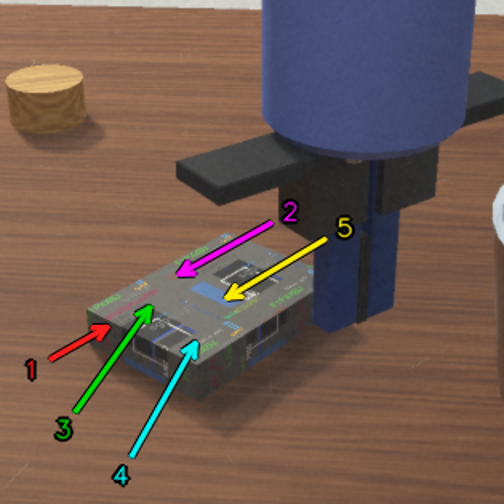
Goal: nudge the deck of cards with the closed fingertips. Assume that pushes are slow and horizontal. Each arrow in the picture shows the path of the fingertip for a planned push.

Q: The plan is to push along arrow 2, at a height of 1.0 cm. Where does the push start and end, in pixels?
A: From [270, 223] to [179, 274]

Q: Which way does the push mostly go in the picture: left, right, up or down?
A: left

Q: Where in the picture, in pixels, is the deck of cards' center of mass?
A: [214, 310]

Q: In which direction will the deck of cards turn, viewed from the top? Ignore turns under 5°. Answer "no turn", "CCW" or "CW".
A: CCW
